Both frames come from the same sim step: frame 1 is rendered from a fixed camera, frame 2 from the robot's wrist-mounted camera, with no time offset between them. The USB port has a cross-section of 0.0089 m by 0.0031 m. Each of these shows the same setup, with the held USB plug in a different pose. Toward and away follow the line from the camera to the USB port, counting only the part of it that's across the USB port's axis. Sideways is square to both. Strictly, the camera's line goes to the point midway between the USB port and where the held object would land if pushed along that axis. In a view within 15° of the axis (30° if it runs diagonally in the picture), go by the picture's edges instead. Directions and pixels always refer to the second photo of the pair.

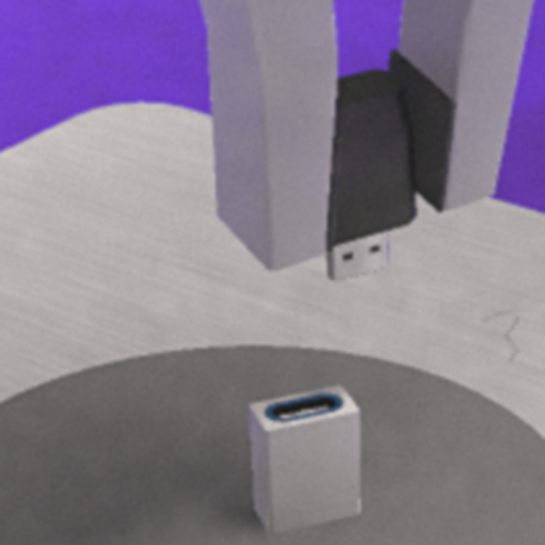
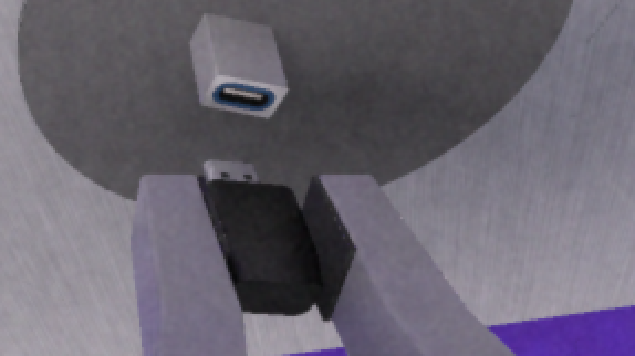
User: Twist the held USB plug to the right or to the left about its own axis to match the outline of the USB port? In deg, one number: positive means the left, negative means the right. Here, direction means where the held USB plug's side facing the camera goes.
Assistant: -2
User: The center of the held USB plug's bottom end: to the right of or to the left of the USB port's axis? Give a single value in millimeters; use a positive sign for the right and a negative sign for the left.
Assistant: -5

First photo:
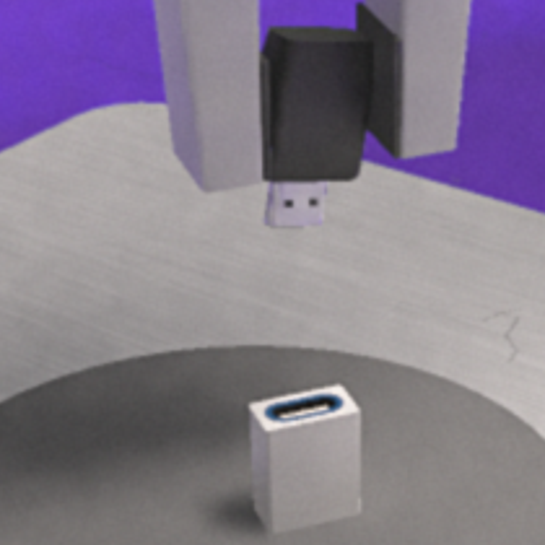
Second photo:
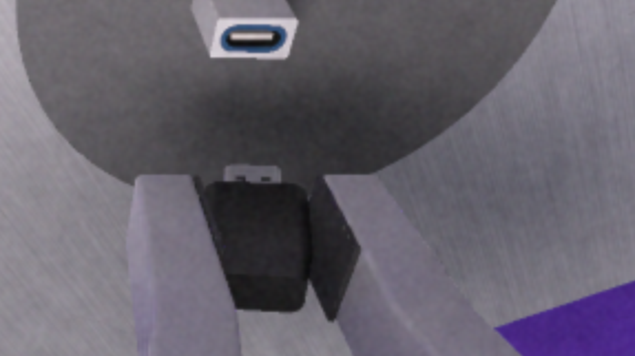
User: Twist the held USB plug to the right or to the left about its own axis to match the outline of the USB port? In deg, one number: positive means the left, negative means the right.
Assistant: -8
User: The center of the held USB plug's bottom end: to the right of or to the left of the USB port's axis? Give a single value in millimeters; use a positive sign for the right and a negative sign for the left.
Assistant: -8

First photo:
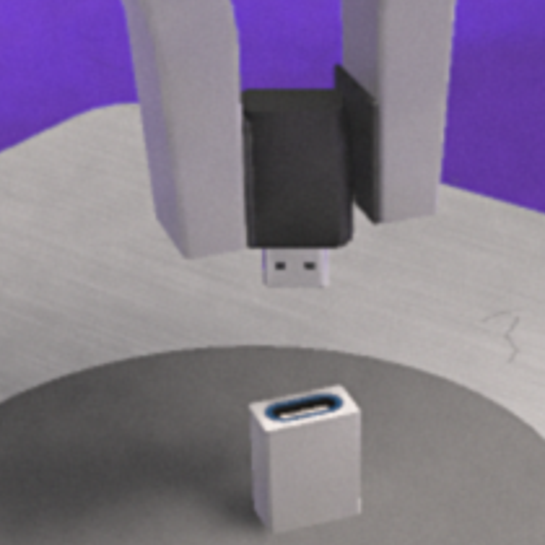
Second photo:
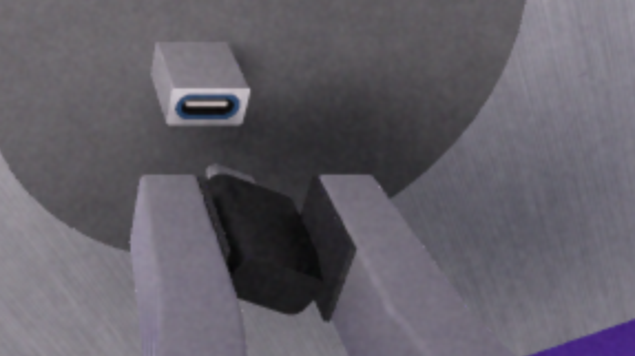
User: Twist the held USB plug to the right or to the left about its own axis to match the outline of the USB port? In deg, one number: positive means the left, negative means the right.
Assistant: 23
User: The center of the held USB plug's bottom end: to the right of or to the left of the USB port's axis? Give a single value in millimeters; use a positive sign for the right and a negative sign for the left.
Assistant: -1

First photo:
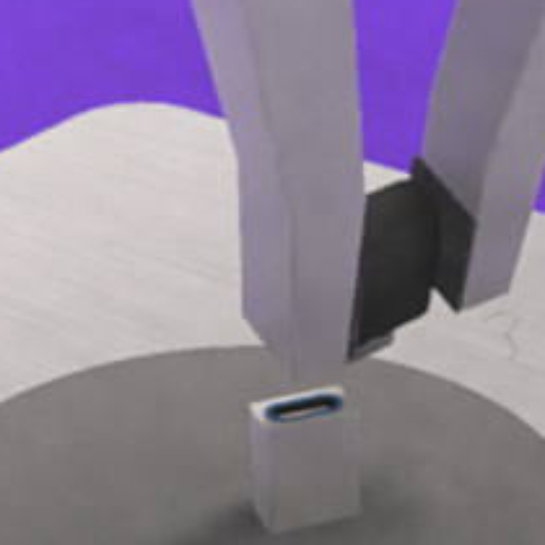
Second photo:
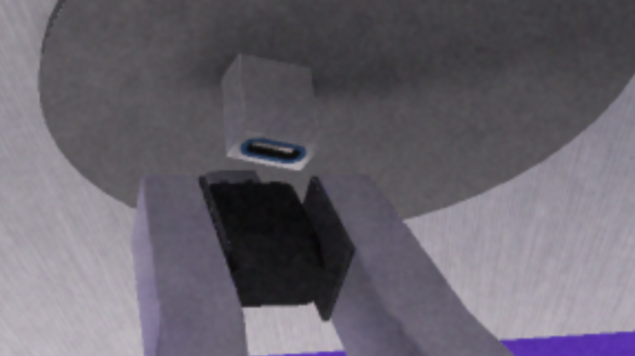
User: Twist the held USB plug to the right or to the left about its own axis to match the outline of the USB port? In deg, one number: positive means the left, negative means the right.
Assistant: -14
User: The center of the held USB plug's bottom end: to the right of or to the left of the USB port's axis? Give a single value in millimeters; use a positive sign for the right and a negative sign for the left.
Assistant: -7

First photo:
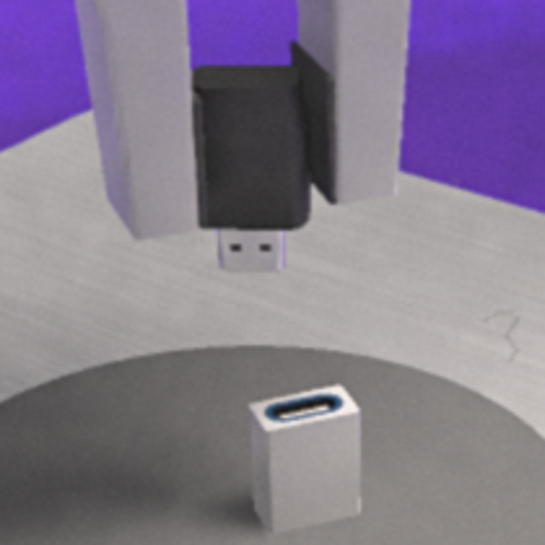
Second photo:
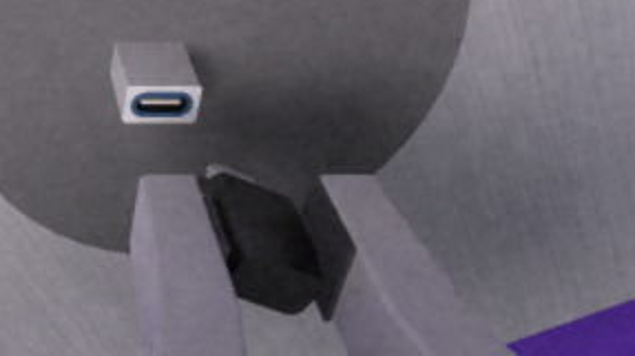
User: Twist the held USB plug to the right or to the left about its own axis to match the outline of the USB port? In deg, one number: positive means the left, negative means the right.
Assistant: 24
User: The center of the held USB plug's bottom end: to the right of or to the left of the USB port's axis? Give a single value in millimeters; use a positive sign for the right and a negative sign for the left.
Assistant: 6
